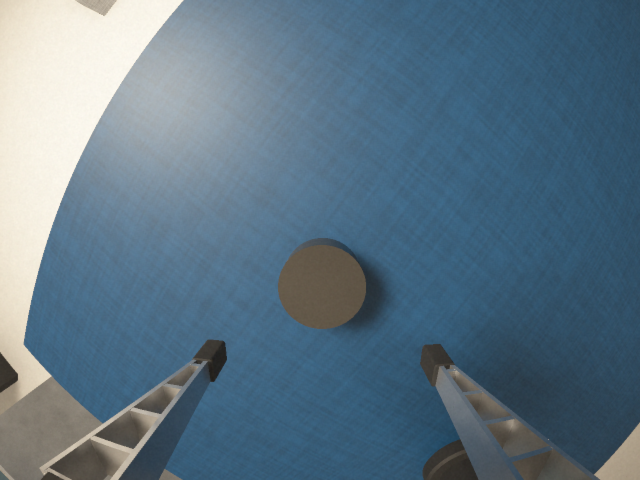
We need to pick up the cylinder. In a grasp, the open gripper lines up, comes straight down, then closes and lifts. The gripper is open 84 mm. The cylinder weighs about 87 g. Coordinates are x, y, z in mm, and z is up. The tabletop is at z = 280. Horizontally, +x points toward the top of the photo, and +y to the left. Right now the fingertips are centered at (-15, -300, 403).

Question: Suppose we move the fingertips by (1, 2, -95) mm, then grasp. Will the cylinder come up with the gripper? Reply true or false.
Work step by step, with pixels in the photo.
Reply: Open fingertips: (263, 286) and (381, 289)
Their height above the table: 28 mm
Way in: clear.
The fingers overlap it by 6 mm from their tips.
Width at the pads: 60 mm
Once gripped, the pads press on it head-on.
Weight: about 87 g
Center of mass: (322, 281), 2 mm horizontally from the middle of where it's gripped
The pads can hold that.
Answer: true
